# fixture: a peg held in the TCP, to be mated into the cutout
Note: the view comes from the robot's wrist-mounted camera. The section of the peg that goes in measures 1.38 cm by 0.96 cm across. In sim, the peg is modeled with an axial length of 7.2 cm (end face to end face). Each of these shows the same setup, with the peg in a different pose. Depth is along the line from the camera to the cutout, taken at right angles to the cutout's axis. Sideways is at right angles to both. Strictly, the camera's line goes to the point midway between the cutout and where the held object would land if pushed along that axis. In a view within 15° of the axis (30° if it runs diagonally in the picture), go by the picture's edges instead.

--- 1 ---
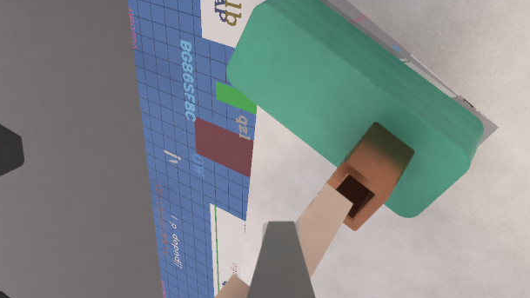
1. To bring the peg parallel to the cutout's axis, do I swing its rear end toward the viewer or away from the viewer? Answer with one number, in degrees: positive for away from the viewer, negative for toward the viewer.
10
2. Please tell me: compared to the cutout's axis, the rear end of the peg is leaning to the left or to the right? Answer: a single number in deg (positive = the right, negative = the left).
2
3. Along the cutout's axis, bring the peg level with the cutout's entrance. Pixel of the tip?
(340, 189)
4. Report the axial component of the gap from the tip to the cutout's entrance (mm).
9.9

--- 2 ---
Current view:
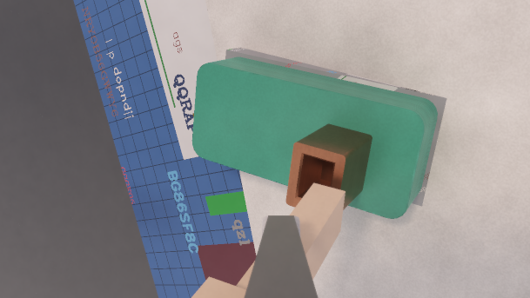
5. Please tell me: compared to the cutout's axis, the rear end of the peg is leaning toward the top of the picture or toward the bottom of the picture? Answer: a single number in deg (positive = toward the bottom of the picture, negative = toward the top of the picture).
8
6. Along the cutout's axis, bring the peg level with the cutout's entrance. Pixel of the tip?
(331, 203)
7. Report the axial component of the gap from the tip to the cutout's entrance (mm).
3.5

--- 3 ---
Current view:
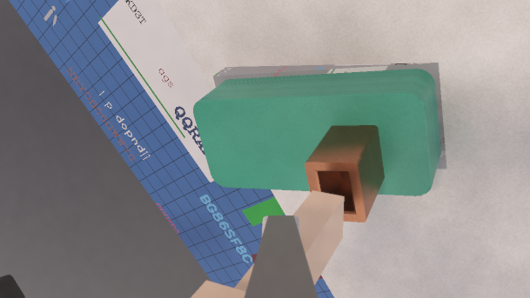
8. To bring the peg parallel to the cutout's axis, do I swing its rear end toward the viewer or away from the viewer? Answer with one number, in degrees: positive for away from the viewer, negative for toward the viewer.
5
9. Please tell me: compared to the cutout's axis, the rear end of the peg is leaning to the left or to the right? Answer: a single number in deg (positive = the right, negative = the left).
-3
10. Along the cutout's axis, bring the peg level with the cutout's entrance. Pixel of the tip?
(336, 198)
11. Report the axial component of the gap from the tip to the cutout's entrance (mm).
8.2

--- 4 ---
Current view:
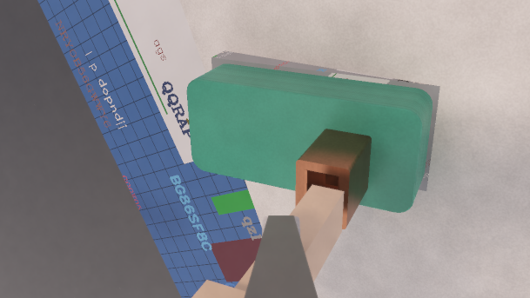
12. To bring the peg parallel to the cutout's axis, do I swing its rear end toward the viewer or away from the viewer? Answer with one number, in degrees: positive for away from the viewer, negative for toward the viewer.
0
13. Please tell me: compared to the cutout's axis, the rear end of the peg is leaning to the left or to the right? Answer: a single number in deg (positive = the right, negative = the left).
0
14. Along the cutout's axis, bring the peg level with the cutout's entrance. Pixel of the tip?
(332, 199)
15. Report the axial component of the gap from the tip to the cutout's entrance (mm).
5.4

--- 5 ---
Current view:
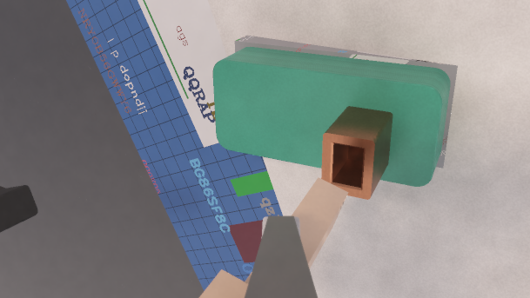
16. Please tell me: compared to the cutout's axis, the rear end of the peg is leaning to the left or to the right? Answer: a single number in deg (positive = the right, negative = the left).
1
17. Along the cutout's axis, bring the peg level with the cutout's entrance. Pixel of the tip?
(344, 174)
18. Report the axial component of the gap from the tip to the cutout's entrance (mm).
18.6

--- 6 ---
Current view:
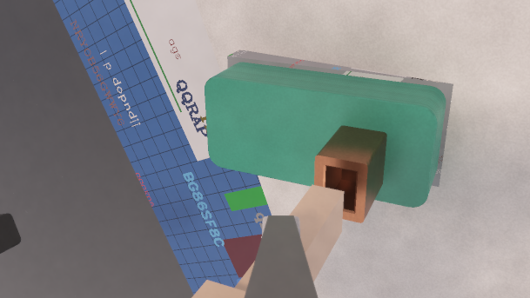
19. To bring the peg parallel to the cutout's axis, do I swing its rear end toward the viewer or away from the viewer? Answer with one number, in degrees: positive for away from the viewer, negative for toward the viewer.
0
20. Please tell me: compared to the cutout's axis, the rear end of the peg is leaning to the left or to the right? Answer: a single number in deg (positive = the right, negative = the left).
0
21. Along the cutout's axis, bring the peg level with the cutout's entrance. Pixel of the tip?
(339, 189)
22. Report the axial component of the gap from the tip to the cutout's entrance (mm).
11.9

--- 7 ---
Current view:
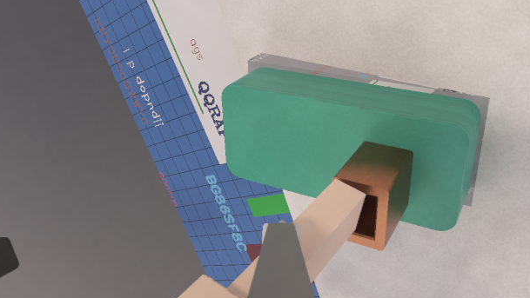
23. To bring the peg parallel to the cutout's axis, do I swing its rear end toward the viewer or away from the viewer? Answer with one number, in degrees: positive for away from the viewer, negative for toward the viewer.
-5
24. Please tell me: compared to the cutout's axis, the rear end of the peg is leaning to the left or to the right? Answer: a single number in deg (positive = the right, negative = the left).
-4
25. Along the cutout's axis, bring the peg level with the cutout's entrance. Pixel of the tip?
(348, 201)
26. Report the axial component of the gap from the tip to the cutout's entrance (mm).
2.0

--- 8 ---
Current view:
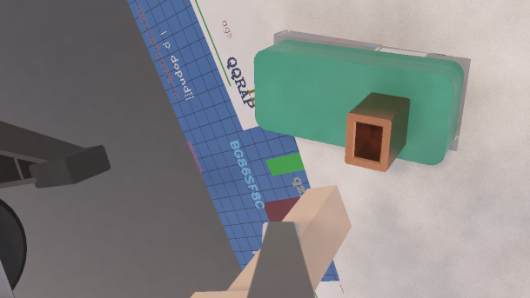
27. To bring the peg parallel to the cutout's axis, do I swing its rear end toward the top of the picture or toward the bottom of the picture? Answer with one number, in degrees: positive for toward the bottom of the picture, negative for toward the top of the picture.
-1
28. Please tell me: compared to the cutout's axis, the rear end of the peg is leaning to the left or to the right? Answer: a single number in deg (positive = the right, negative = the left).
3
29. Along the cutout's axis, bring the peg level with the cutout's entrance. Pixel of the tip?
(380, 145)
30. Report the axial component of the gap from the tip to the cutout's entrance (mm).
47.3
